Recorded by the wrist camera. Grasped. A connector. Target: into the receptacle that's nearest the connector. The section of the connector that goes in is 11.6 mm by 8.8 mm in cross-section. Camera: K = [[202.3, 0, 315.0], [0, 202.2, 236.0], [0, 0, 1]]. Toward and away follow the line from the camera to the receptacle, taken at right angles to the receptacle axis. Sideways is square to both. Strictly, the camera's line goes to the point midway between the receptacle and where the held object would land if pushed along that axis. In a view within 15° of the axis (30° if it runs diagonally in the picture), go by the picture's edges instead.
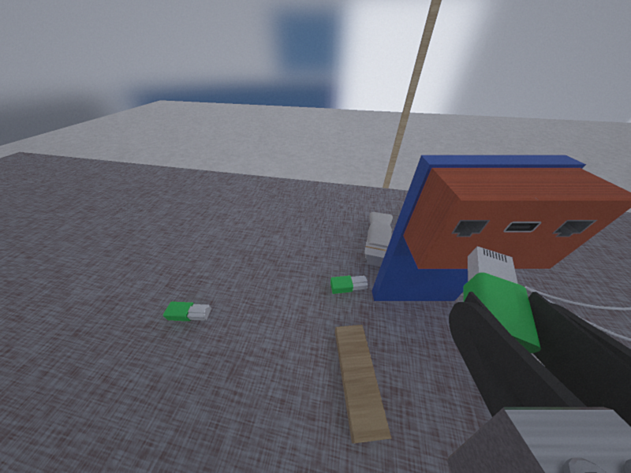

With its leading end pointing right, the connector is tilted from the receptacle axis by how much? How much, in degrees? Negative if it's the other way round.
18
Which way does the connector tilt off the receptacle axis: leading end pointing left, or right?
Right
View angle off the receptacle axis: 53°
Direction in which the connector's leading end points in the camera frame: [0.45, -0.64, 0.62]
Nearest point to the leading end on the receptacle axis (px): (494, 256)
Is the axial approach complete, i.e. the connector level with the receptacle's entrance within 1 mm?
No
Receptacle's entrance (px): (470, 226)
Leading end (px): (488, 256)
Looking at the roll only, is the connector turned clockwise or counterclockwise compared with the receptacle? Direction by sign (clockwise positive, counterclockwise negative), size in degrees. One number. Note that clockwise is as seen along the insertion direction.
2
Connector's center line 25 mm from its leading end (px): (495, 311)
